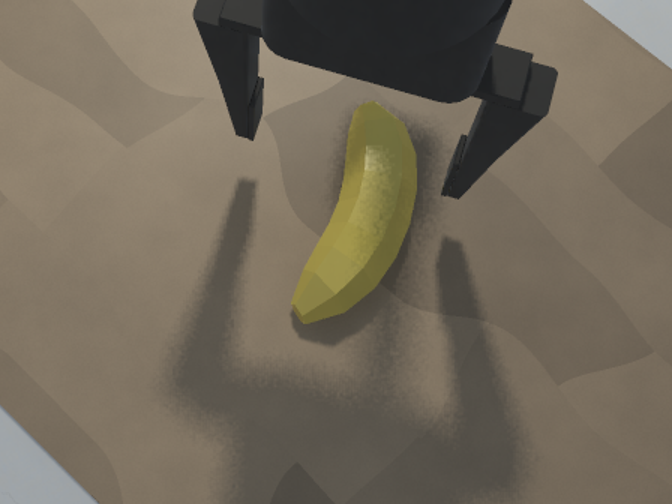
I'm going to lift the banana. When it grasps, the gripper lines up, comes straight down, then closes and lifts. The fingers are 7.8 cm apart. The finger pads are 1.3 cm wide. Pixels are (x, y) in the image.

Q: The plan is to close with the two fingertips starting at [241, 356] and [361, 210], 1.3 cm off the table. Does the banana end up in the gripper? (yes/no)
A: no
